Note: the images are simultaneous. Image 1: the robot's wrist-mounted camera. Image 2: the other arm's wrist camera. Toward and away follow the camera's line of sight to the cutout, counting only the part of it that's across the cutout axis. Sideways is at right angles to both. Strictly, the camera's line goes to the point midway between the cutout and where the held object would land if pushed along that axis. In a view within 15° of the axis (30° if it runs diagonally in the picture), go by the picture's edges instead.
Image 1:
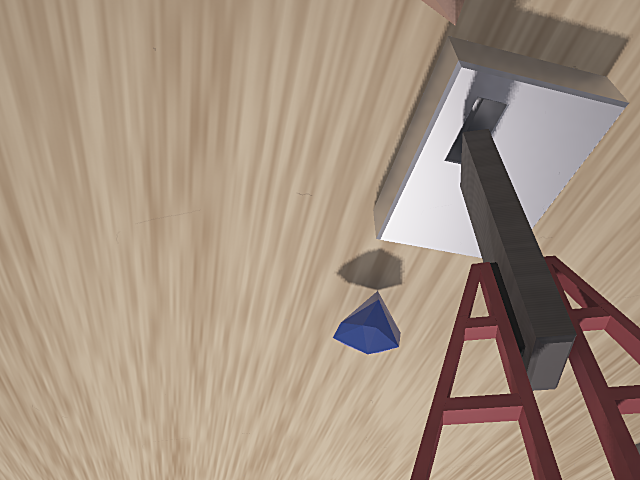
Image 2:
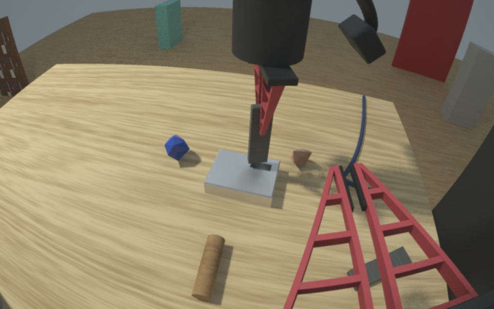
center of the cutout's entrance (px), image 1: (475, 133)
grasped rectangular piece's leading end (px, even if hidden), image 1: (472, 157)
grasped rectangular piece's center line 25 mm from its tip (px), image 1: (492, 212)
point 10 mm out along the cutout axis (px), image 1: (482, 153)
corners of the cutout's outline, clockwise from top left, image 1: (478, 98), (507, 105), (472, 165), (445, 160)
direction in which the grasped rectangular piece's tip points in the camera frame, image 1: [0.01, -0.71, 0.70]
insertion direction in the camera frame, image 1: [0.01, -0.71, 0.70]
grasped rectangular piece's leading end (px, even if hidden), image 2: (257, 161)
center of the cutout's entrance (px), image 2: (260, 165)
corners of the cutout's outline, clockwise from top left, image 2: (251, 160), (271, 164), (270, 171), (249, 166)
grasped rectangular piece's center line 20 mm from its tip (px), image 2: (258, 147)
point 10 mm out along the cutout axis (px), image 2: (261, 159)
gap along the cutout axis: 6.0 mm
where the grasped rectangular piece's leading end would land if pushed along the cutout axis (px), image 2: (256, 165)
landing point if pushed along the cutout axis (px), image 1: (468, 145)
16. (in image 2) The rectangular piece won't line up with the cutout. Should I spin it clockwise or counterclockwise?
Spin it 23.0° clockwise.
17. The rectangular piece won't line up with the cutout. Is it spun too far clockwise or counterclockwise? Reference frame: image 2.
It's spun 23.0° too far counterclockwise.
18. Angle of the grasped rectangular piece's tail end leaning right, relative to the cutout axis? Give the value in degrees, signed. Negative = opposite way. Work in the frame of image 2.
0.0
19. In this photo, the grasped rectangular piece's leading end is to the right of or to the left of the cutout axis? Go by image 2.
left
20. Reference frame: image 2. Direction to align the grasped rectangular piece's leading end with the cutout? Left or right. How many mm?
4.4 mm right
